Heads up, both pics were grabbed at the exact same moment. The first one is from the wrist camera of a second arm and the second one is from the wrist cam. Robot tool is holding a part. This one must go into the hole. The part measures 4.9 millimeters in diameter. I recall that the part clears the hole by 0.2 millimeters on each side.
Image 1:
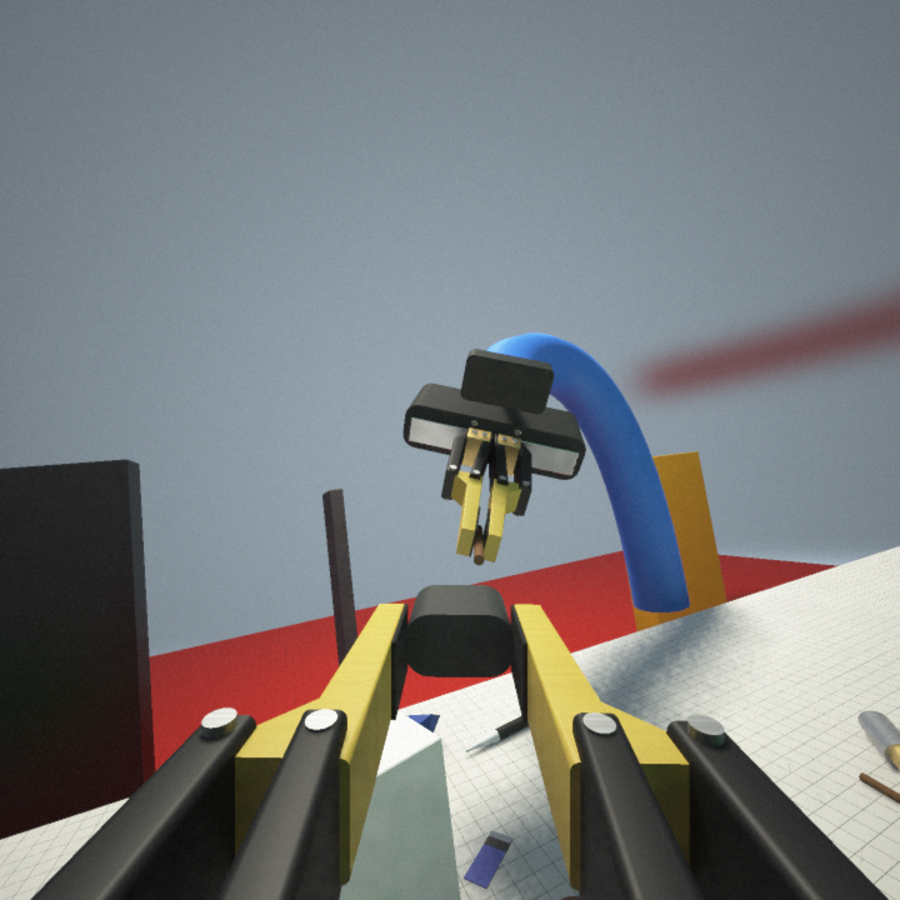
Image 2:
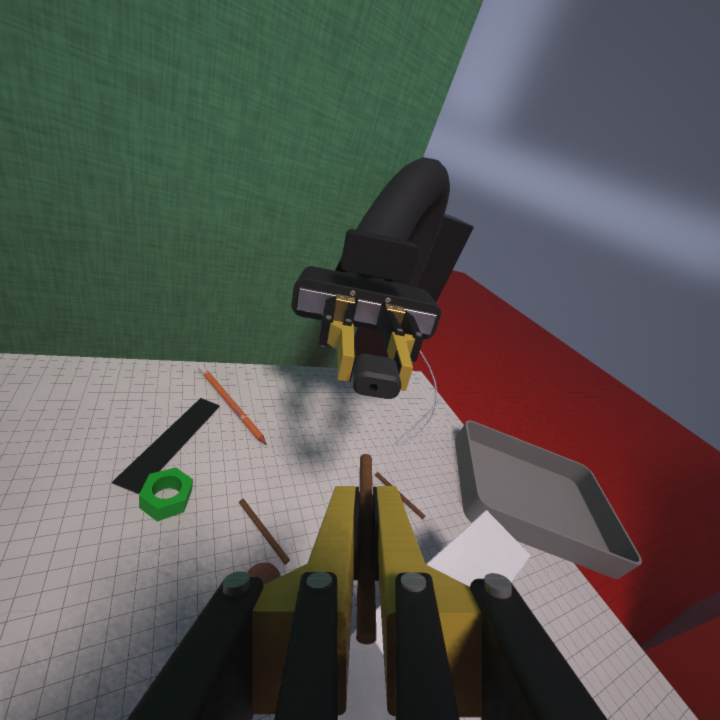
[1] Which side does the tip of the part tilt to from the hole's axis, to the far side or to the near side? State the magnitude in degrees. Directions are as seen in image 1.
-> 2 degrees to the far side
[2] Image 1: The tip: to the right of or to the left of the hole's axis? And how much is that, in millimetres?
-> 7 mm right
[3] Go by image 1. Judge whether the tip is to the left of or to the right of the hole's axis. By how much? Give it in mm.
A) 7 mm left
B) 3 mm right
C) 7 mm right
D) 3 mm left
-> C
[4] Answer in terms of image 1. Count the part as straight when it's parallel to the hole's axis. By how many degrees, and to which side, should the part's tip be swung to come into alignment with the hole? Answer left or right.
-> 3 degrees, right
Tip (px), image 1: [478, 560]
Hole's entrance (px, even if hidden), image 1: [466, 610]
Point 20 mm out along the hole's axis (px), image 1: [465, 588]
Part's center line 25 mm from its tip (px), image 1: [478, 545]
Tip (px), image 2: [365, 458]
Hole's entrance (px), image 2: [373, 387]
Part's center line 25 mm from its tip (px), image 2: [366, 507]
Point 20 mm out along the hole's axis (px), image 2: [375, 407]
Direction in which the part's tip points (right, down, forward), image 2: [0.01, -0.41, 0.91]
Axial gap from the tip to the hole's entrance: 59 mm
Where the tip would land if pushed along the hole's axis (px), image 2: [362, 385]
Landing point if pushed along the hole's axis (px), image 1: [487, 609]
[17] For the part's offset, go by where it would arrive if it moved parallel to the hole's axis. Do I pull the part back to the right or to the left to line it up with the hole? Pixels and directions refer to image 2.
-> right
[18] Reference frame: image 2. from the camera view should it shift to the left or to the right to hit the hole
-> to the right
